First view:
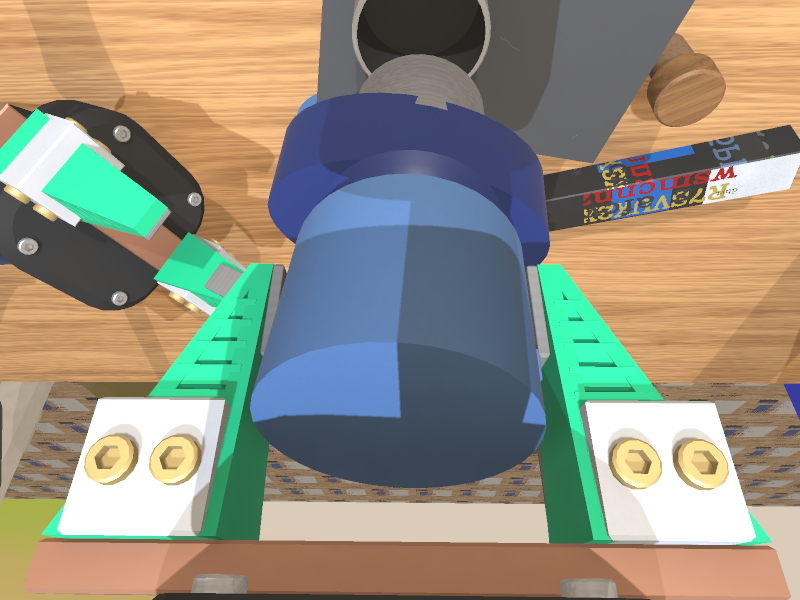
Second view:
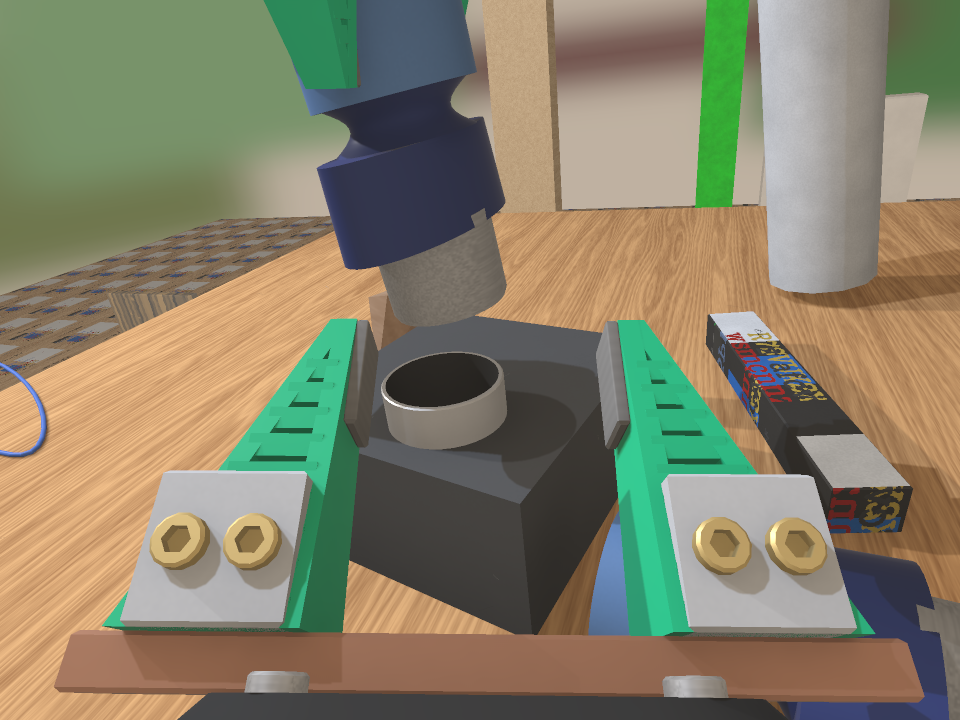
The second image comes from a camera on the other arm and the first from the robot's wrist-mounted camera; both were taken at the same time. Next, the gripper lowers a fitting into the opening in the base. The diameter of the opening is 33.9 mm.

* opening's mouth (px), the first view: (420, 38)
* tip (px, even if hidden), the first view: (419, 116)
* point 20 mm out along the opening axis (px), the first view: (421, 82)
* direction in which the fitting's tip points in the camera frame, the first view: [0.06, -0.74, 0.66]
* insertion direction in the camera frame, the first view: [0.02, -0.82, 0.57]
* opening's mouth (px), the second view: (442, 377)
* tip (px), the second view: (451, 302)
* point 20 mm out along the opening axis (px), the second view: (432, 315)
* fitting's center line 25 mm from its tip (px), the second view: (426, 213)
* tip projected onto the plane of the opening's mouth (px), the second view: (461, 380)
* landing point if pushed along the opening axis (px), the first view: (418, 62)

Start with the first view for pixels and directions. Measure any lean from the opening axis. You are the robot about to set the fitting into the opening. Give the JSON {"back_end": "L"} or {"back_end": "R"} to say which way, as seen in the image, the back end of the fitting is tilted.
{"back_end": "L"}

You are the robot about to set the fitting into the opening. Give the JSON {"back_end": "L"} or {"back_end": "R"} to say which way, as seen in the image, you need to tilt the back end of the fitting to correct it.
{"back_end": "R"}

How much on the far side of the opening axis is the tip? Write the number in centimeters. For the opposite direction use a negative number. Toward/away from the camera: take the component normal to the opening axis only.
0.7

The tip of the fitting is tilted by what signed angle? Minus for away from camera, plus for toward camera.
-7.1°

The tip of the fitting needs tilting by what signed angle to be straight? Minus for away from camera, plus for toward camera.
+7.1°

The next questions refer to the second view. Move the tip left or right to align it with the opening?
left

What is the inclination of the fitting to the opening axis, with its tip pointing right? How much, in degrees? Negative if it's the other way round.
7.4

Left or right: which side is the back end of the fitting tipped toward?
Left

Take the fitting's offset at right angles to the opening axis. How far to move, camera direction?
3 mm away from the camera.
